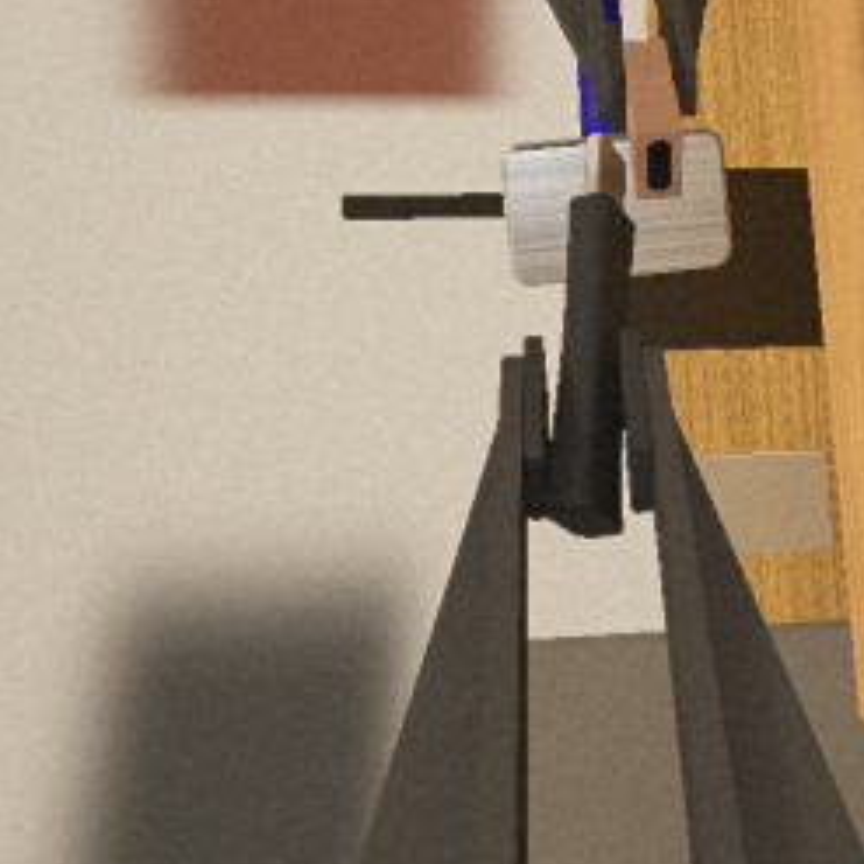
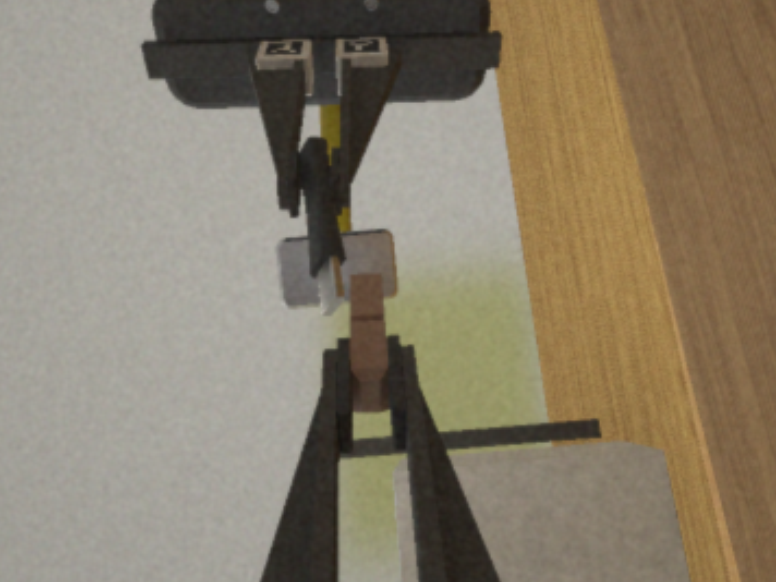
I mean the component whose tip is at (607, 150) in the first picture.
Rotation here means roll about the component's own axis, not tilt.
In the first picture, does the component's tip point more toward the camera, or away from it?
away
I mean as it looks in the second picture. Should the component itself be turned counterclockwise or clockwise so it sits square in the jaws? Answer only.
counterclockwise
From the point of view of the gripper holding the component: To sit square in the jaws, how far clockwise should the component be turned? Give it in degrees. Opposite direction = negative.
+28
